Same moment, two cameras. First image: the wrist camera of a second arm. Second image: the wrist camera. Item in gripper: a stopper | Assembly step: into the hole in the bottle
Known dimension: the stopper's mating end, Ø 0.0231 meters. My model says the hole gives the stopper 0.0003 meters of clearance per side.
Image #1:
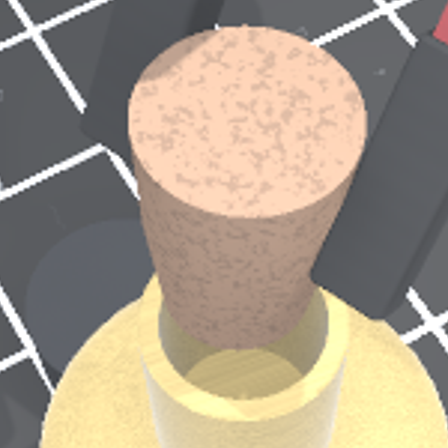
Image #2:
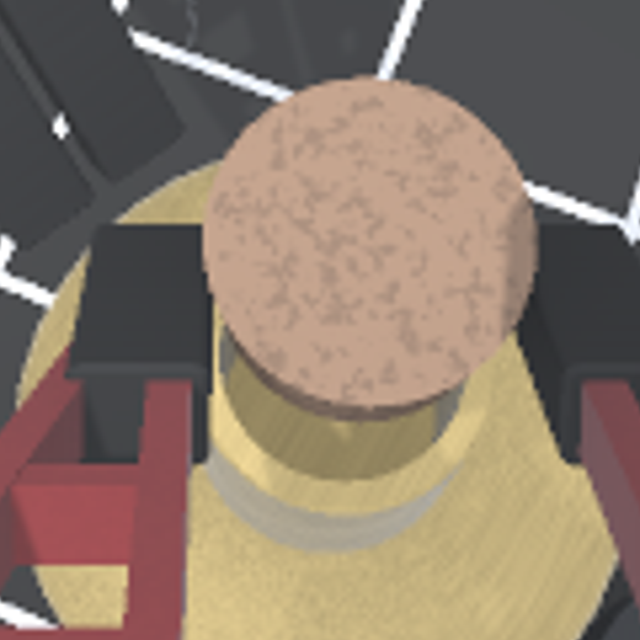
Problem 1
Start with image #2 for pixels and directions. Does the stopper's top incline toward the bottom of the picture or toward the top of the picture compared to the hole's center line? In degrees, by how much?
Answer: Down, 3°
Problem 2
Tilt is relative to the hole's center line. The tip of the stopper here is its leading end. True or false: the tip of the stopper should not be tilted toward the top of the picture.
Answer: True
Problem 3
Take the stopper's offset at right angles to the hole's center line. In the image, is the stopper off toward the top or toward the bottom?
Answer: Top
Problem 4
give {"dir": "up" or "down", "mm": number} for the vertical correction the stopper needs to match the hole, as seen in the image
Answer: {"dir": "down", "mm": 1.3}
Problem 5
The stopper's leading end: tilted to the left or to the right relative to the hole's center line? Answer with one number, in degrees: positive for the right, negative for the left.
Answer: +1
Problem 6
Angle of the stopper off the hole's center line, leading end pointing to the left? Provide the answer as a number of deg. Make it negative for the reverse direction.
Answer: -1
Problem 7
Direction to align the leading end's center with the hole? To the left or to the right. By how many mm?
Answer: Left, 0.1 mm
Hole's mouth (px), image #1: (243, 321)
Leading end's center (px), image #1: (236, 283)
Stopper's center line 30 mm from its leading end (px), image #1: (246, 134)
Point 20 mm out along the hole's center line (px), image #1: (242, 246)
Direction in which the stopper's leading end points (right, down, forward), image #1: [-0.02, 0.41, 0.91]
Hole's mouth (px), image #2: (343, 354)
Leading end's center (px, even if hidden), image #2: (350, 312)
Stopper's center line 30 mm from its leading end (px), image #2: (367, 245)
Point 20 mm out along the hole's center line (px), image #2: (355, 307)
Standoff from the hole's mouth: 12.4 mm
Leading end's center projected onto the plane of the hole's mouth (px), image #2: (343, 341)
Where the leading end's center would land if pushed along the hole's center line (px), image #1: (237, 327)
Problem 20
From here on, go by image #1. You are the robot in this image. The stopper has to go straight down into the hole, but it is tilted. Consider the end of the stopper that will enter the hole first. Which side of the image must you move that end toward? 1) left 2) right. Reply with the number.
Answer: 2
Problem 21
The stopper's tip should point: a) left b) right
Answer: b
